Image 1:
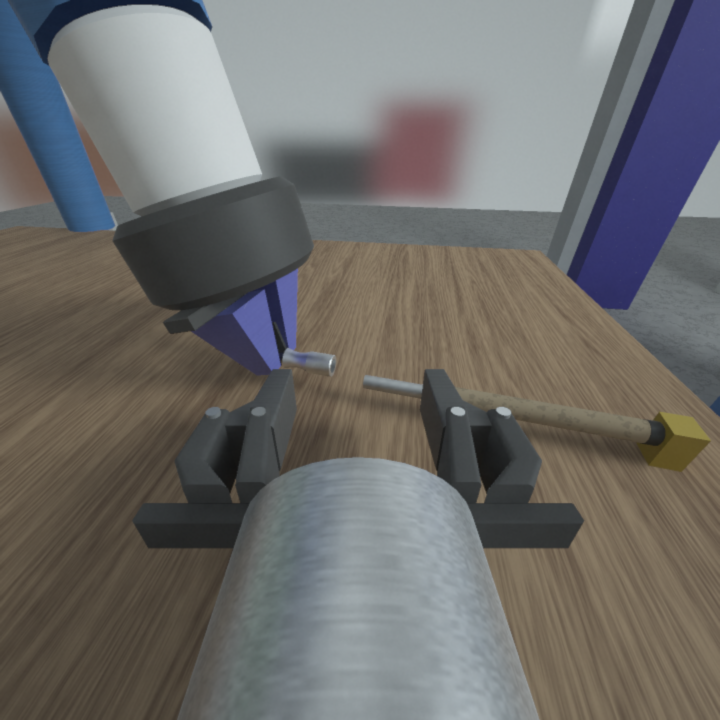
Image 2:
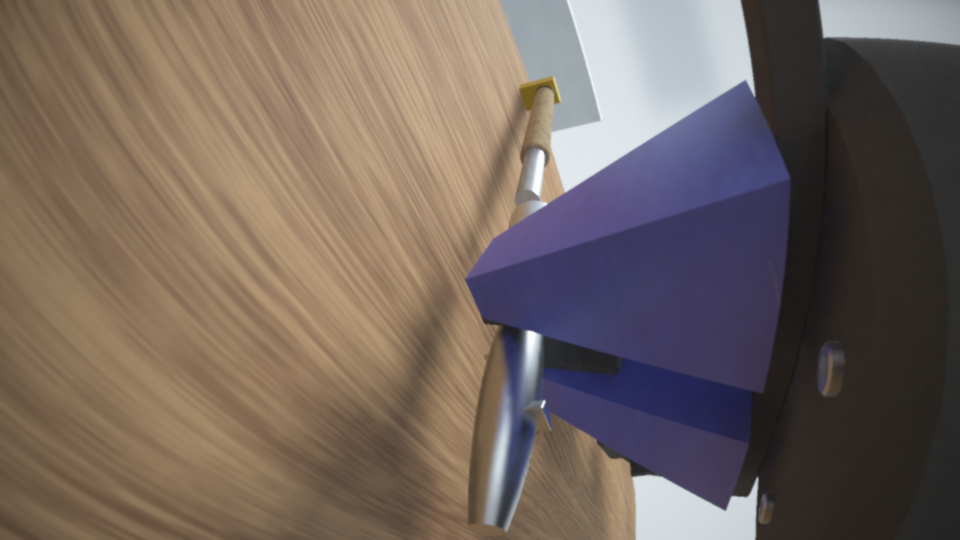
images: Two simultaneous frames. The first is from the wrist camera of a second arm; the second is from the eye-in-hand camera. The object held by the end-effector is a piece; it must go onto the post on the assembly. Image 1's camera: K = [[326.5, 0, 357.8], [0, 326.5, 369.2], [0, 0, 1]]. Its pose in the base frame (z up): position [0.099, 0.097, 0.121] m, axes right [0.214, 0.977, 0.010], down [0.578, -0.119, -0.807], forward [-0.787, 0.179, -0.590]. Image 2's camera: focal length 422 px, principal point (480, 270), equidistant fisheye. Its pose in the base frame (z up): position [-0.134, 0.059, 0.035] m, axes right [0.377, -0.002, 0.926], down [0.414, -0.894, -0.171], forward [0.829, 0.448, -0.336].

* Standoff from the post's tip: 18.9 mm
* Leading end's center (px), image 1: (333, 366)
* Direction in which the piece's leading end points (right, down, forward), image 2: [0.17, -0.60, 0.78]
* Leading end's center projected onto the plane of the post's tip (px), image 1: (366, 371)
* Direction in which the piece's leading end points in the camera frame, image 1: [0.96, 0.17, -0.21]
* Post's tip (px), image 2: (527, 201)
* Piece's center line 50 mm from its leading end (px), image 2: (511, 385)
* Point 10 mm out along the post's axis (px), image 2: (524, 218)
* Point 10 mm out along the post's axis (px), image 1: (347, 378)
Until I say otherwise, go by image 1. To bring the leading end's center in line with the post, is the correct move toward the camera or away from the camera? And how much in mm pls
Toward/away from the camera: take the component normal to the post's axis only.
Away, 0.4 mm
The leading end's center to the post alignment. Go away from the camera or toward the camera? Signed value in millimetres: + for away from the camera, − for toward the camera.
0.4
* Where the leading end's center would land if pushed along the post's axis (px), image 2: (539, 188)
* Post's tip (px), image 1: (364, 381)
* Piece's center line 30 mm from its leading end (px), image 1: (283, 357)
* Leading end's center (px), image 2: (534, 222)
